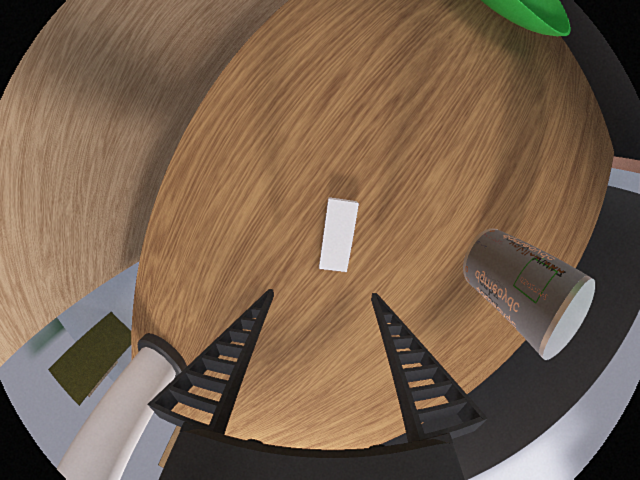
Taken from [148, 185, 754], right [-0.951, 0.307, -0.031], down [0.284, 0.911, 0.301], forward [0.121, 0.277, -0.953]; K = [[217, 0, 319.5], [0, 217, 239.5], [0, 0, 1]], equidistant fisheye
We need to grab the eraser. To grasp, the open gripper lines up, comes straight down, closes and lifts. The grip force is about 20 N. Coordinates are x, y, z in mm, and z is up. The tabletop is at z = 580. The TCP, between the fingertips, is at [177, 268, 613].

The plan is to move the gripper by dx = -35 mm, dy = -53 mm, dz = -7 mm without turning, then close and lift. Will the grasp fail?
Yes.
